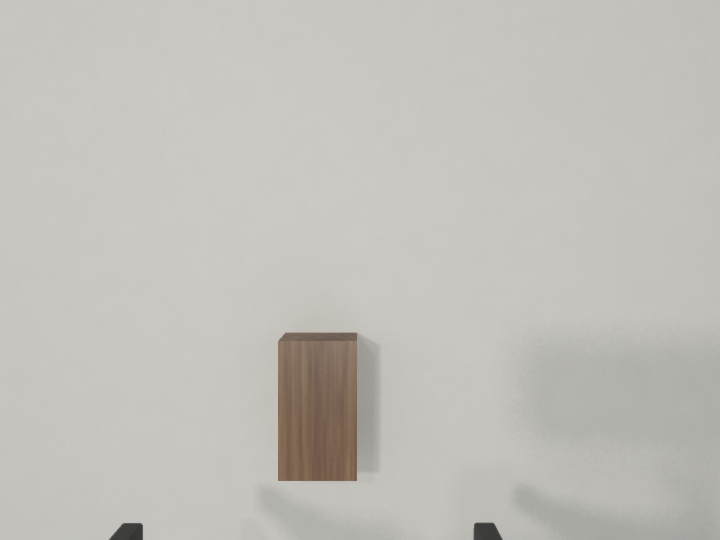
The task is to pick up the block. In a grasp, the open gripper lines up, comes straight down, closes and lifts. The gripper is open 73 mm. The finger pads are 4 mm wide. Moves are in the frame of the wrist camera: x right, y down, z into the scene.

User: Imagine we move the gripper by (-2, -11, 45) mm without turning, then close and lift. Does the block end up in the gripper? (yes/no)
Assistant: yes
